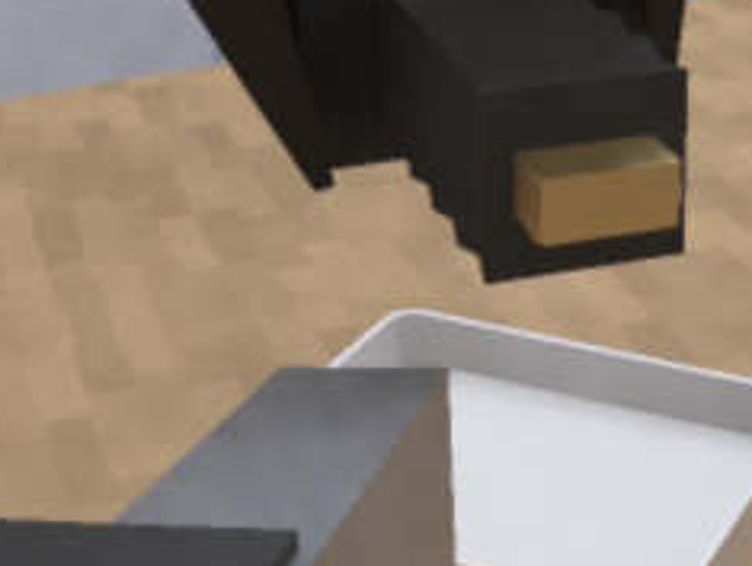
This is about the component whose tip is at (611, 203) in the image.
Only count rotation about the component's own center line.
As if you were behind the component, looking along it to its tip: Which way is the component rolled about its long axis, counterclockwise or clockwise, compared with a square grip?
Counterclockwise
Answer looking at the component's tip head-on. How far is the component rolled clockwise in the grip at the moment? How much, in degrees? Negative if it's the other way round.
13
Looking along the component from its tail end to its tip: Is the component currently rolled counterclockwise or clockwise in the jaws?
Counterclockwise
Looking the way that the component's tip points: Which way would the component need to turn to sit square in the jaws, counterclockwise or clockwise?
Clockwise
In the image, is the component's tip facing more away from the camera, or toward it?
Toward
